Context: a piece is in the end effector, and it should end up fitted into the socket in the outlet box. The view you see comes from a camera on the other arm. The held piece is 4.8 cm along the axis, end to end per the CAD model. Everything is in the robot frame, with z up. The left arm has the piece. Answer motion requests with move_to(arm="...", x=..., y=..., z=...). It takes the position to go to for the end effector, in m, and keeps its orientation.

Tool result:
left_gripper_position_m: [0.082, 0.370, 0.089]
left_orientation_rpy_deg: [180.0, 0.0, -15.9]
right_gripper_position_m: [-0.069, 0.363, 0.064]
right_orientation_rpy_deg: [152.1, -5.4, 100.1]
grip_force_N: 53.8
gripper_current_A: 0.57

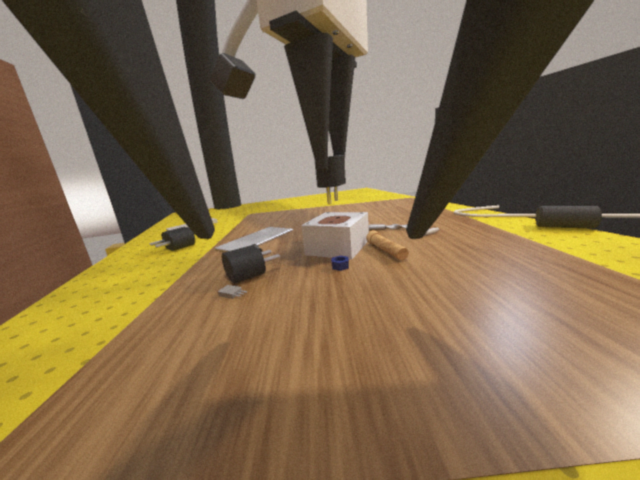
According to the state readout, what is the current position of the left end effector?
[0.082, 0.370, 0.089]
